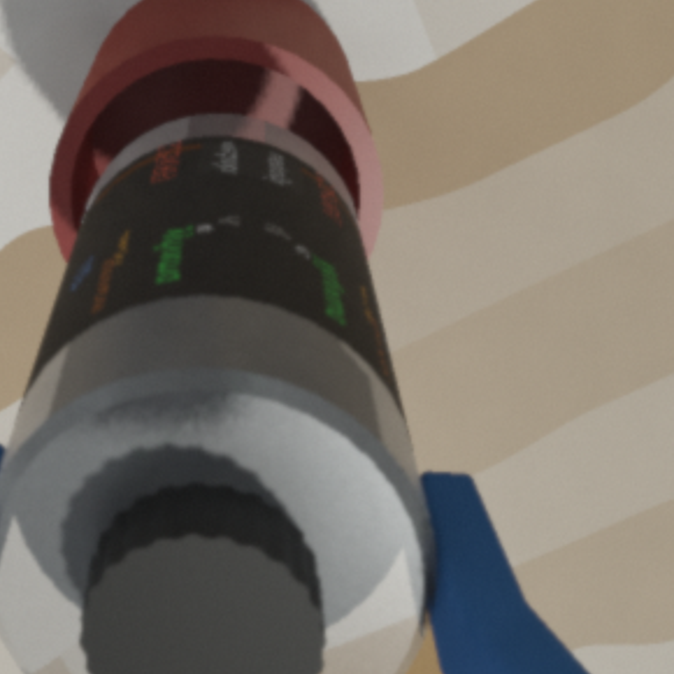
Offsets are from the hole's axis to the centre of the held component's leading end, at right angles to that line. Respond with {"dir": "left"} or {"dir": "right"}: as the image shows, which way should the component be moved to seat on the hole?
{"dir": "left"}

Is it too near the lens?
No

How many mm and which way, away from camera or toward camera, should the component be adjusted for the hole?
3.4 mm toward the camera.
